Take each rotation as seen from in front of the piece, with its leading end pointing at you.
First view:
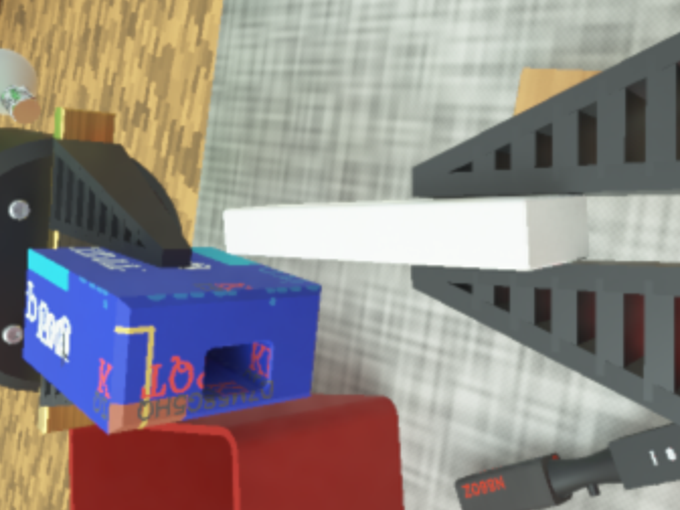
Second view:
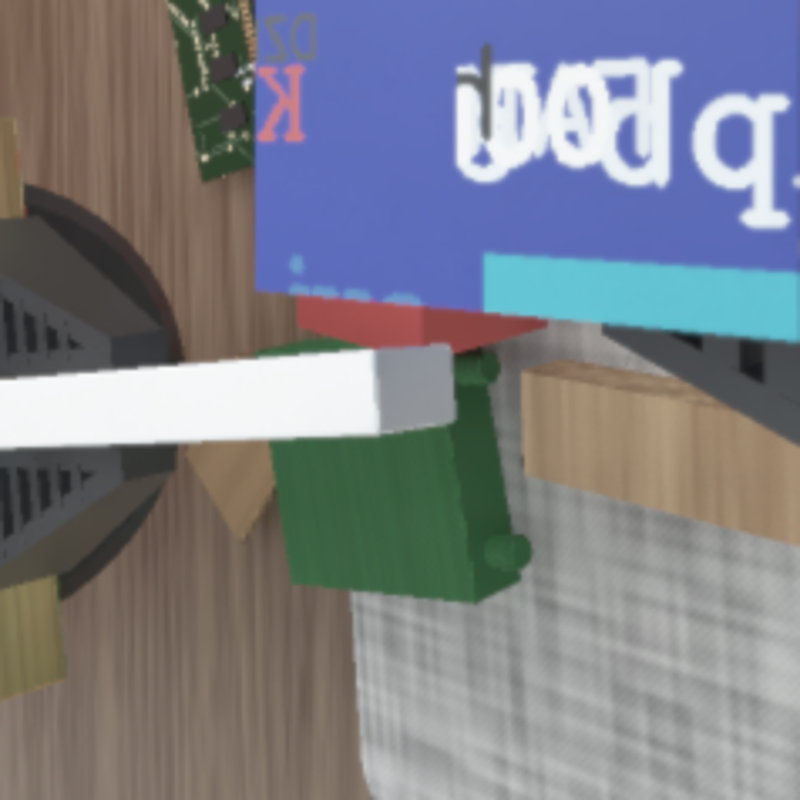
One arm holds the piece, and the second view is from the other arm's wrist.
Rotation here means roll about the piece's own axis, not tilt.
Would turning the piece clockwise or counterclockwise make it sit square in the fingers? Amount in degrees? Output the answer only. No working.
counterclockwise, 5 degrees

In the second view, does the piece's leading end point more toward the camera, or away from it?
toward
